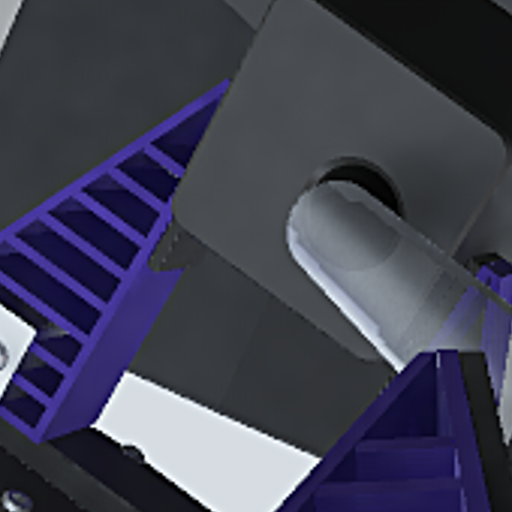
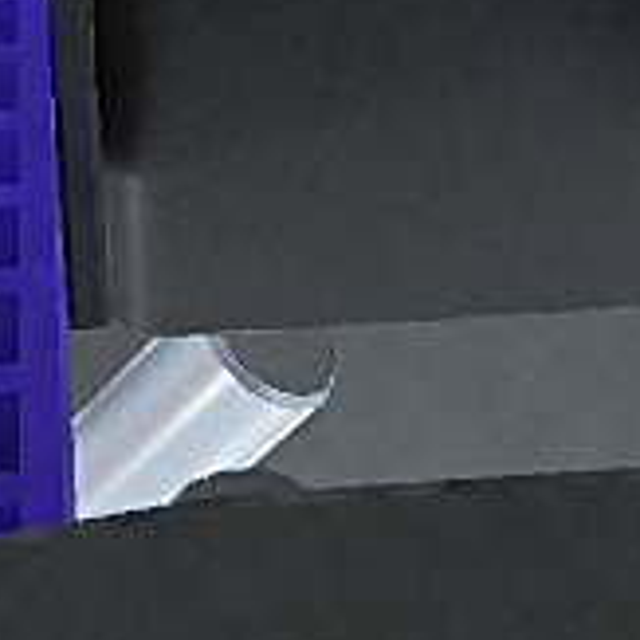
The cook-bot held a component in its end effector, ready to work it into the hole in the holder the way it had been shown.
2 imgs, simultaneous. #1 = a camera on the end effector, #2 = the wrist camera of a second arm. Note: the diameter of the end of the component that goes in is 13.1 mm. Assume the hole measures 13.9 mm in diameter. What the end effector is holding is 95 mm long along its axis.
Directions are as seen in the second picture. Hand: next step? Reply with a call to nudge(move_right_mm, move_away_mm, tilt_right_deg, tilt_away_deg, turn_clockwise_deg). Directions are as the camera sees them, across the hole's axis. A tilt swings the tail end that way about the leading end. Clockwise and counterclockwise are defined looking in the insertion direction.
nudge(2.3, -1.1, 36, -11, 0)
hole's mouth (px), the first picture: (351, 214)
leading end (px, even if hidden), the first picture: (333, 228)
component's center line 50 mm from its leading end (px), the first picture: (459, 345)
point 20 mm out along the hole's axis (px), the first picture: (297, 234)
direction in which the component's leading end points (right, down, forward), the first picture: [-0.33, -0.44, 0.84]
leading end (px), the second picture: (275, 332)
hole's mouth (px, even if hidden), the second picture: (304, 194)
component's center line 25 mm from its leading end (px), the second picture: (109, 490)
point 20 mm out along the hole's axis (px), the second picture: (303, 405)
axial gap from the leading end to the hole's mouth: 14 mm
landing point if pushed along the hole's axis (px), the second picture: (274, 186)
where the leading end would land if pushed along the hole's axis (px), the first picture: (368, 215)
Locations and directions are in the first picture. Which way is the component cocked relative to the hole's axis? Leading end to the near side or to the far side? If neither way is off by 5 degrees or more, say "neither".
far side
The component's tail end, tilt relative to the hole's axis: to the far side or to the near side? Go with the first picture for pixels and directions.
near side
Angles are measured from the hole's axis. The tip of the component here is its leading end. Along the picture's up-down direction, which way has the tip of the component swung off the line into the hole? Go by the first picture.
Upward
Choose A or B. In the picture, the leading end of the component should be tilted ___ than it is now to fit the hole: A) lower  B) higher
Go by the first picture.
A
